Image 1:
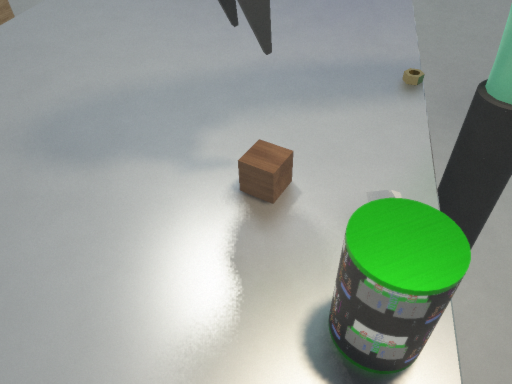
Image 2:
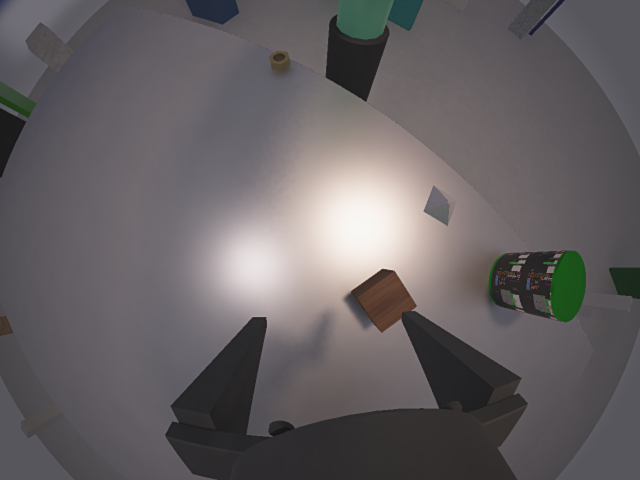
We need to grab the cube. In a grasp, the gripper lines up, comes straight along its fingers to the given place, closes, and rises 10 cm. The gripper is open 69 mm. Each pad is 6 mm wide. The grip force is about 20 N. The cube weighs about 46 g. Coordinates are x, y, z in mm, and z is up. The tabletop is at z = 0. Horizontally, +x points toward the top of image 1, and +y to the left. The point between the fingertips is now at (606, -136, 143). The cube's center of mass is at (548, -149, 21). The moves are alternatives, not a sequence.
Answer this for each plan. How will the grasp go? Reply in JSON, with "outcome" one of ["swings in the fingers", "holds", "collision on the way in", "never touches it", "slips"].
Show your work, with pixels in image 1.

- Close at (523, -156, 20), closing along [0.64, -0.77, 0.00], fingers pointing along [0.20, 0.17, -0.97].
Open fingertips: (247, 203) and (297, 173)
Their height above the table: 20 mm
Way in: clear.
The fingers overlap it by 21 mm from their tips.
They meet a corner or a slope.
That's too steep for friction to hold.
Answer: {"outcome": "slips"}

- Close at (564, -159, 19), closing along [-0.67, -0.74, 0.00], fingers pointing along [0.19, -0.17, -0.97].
Open fingertips: (252, 151) and (299, 176)
Their height above the table: 19 mm
Way in: clear.
The fingers overlap it by 25 mm from their tips.
Width at the pads: 45 mm
Once gripped, the pads press on it about 5° from head-on.
Weight: about 46 g
Center of mass: (266, 171)
The pads can hold that.
Answer: {"outcome": "holds"}
